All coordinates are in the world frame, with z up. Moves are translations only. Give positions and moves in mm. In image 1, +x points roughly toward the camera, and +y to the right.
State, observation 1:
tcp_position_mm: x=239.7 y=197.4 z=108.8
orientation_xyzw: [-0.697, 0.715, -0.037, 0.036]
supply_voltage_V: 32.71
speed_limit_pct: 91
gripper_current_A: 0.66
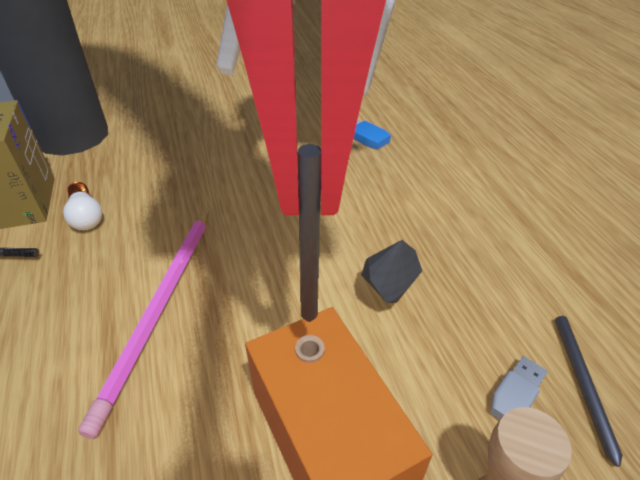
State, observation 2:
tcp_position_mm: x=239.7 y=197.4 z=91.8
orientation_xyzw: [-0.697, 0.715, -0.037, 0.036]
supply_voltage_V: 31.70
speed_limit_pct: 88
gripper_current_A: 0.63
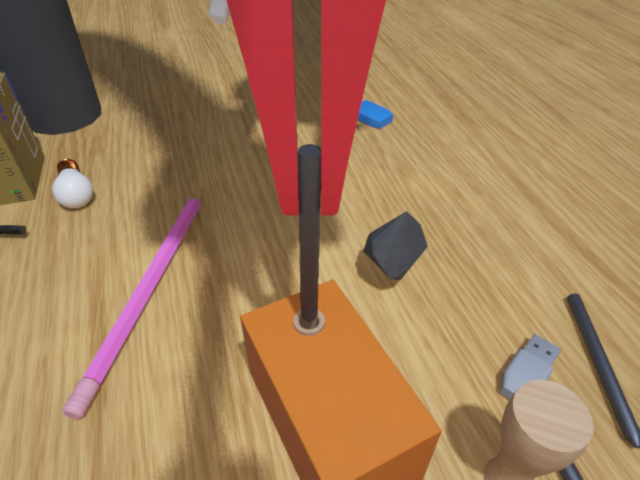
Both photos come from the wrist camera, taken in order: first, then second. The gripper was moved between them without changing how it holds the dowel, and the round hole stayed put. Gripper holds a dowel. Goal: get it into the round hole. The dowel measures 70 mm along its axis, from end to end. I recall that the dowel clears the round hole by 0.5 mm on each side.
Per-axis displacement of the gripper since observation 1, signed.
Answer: x=0.0 y=0.0 z=-17.0
